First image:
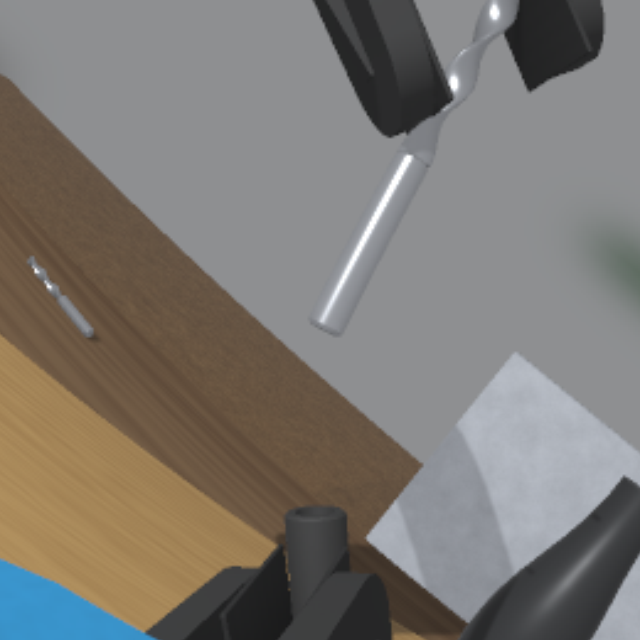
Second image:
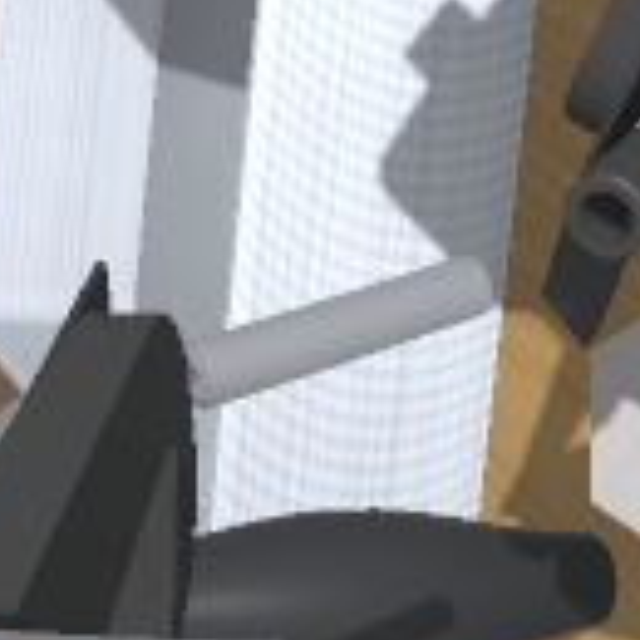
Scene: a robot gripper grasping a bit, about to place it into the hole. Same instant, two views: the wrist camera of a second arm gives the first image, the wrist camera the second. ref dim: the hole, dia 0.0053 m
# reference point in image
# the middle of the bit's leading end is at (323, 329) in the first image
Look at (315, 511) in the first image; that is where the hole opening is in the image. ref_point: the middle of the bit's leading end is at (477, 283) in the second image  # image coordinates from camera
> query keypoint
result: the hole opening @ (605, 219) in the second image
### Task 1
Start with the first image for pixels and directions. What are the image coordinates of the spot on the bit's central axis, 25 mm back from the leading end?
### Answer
(414, 157)
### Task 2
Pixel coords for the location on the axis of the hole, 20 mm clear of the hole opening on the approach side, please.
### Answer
(309, 358)
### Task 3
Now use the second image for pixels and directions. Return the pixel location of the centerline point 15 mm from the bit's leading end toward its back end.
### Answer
(309, 339)
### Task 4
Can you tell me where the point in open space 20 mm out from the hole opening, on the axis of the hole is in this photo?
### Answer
(514, 311)
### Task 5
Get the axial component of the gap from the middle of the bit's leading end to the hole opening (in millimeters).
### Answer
23.6
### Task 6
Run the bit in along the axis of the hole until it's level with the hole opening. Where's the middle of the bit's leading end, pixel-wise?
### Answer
(590, 178)
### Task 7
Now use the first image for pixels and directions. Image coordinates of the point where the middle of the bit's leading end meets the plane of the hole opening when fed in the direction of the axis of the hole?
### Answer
(329, 516)
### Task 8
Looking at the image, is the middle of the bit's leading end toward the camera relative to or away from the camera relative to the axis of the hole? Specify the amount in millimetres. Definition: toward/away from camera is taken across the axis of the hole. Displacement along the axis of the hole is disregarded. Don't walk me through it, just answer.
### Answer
3.5 mm toward
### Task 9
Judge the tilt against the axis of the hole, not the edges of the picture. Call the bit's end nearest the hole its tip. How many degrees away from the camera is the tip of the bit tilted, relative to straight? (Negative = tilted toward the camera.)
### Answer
-4°
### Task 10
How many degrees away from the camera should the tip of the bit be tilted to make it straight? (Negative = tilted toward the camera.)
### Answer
4°
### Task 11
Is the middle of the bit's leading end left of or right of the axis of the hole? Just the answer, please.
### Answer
right
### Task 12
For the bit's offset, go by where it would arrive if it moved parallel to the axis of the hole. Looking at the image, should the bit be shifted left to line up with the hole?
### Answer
Yes
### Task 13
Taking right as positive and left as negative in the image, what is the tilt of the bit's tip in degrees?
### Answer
-27°
